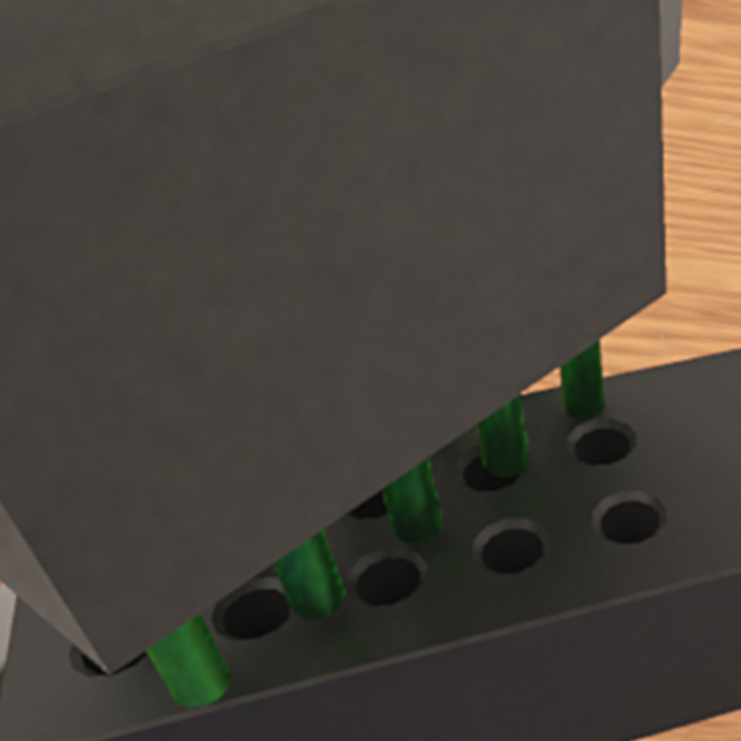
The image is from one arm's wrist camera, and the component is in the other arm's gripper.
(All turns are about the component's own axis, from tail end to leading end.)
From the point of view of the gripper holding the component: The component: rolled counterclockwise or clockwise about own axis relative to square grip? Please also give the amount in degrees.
Counterclockwise, 2°

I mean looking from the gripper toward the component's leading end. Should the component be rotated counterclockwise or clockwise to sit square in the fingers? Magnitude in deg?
Clockwise, 2°
